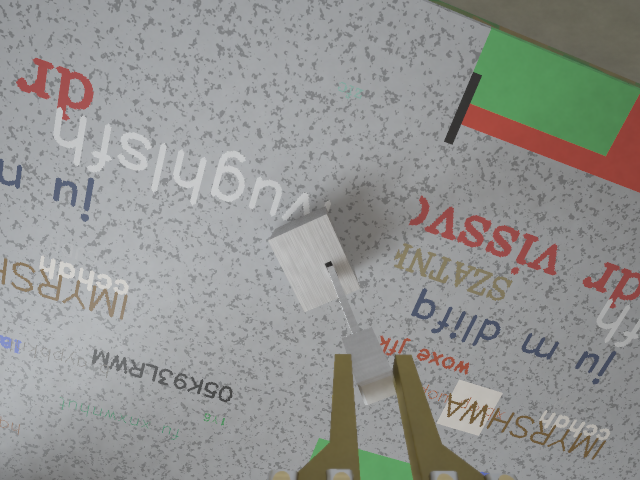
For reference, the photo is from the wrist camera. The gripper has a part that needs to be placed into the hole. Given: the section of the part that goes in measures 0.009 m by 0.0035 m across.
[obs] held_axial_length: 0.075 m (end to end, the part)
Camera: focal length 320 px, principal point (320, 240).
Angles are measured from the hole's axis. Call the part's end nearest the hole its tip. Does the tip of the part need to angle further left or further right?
Further right
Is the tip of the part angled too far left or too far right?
Too far left
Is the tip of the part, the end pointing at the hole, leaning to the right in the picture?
No
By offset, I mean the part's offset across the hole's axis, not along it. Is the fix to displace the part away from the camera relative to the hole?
No
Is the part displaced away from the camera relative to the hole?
Yes
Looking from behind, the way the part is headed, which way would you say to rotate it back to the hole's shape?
Counterclockwise.
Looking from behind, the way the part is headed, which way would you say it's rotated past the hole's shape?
Clockwise.
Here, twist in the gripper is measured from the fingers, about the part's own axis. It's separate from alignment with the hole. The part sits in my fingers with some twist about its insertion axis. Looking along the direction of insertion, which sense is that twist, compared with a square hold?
Counterclockwise
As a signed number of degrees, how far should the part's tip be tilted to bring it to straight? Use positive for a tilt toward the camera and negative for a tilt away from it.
-14°
